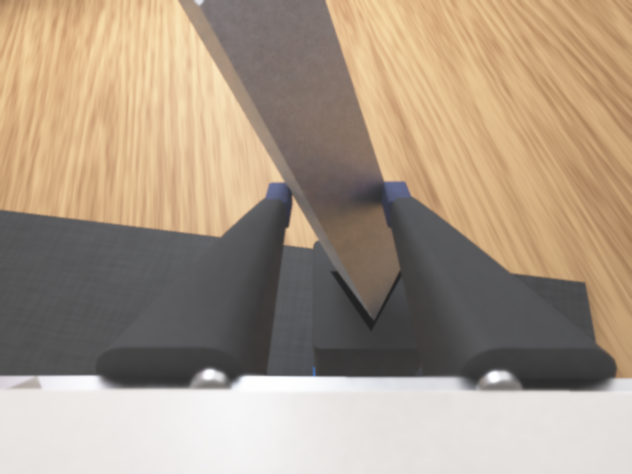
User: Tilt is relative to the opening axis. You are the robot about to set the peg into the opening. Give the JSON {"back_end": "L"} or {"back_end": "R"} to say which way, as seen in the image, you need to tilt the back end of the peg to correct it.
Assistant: {"back_end": "R"}
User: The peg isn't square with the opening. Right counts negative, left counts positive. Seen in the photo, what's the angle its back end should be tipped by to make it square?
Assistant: -17°
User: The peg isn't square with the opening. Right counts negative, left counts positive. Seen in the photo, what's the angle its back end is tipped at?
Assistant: 17°
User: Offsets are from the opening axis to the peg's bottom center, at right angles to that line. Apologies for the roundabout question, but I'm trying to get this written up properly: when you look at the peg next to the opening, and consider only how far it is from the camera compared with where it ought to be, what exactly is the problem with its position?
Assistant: It's too far from the camera
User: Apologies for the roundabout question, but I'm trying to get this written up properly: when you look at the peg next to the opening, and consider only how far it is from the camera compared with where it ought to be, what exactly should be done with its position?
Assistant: Move it closer to the camera
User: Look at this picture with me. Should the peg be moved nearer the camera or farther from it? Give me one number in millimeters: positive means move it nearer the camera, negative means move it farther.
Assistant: +1.2 mm
